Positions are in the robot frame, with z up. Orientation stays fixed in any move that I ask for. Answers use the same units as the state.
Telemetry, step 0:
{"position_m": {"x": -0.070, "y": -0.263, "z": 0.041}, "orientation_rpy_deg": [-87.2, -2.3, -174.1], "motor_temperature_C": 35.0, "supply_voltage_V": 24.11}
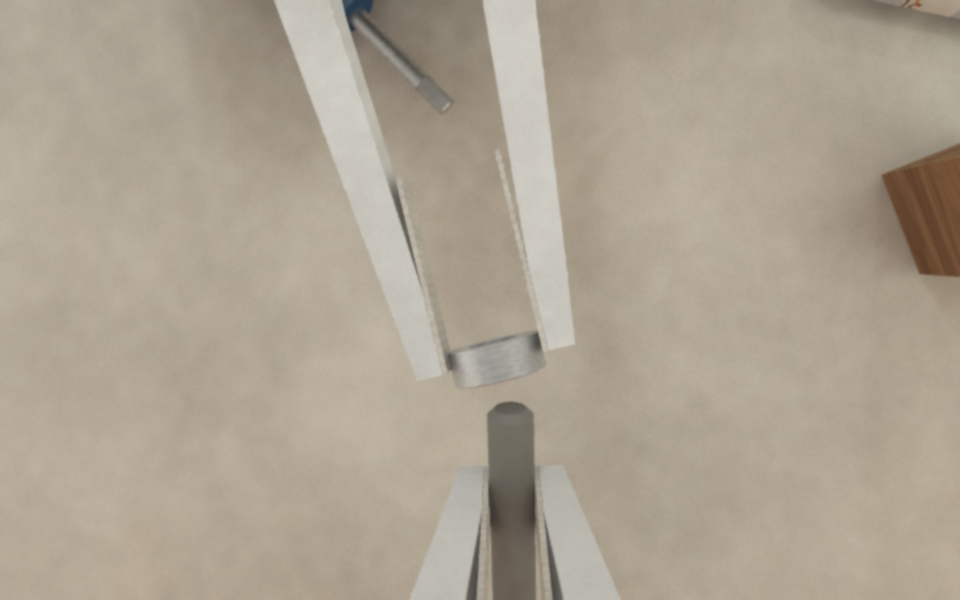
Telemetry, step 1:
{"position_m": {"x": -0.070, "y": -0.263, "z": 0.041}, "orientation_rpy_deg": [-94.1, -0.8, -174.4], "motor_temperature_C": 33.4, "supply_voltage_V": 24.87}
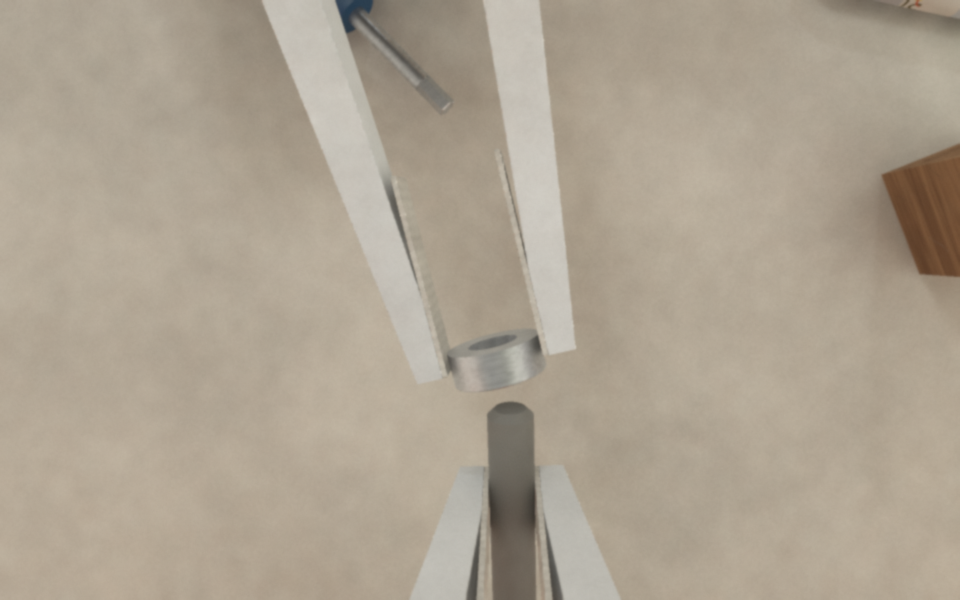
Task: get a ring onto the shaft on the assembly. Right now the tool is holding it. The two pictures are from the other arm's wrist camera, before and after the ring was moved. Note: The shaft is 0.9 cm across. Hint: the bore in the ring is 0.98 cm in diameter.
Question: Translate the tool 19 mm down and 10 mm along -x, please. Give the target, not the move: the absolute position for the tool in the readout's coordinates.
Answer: {"x": -0.080, "y": -0.263, "z": 0.022}
